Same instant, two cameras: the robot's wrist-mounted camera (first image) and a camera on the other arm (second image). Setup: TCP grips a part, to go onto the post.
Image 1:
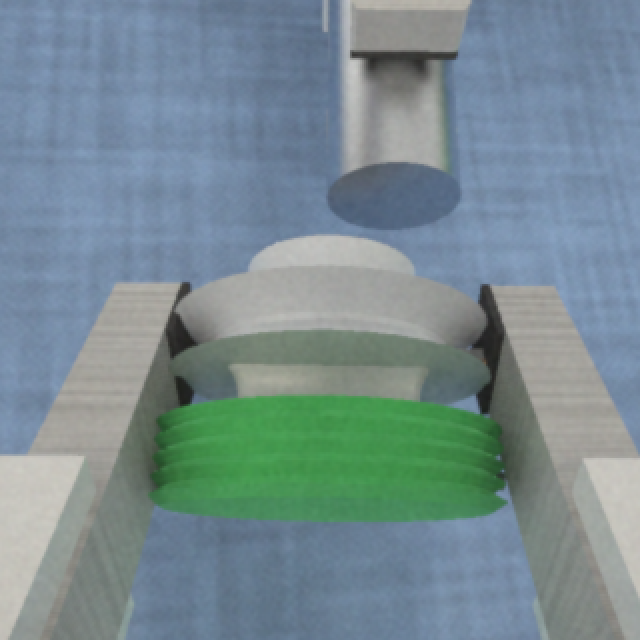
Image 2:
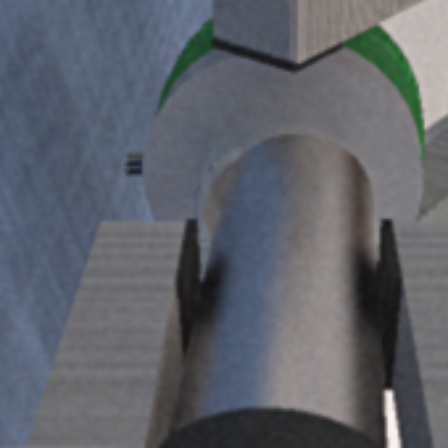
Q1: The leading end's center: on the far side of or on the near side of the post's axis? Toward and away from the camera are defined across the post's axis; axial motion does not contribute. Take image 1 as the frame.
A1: far side
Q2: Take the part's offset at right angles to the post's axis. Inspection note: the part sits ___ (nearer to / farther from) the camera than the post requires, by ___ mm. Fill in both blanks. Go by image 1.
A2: Farther from, 4.0 mm
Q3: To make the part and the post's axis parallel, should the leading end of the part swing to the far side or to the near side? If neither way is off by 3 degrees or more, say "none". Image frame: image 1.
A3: none
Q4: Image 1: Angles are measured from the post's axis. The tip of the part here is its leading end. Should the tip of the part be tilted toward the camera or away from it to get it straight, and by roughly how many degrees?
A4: Toward the camera, 2°
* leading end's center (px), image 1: (331, 273)
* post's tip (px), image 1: (393, 199)
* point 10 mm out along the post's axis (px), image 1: (394, 248)
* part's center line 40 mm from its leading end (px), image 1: (327, 493)
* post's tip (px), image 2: (297, 202)
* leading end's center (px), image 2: (275, 217)
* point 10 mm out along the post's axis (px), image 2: (300, 172)
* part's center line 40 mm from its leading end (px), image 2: (292, 124)
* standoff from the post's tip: 13.2 mm
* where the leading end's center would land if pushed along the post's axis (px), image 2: (271, 257)
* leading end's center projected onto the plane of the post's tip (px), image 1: (332, 210)
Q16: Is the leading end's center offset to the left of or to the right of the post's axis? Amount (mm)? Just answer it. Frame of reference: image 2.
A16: left, 3.6 mm
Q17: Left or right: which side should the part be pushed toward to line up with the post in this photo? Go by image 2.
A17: right
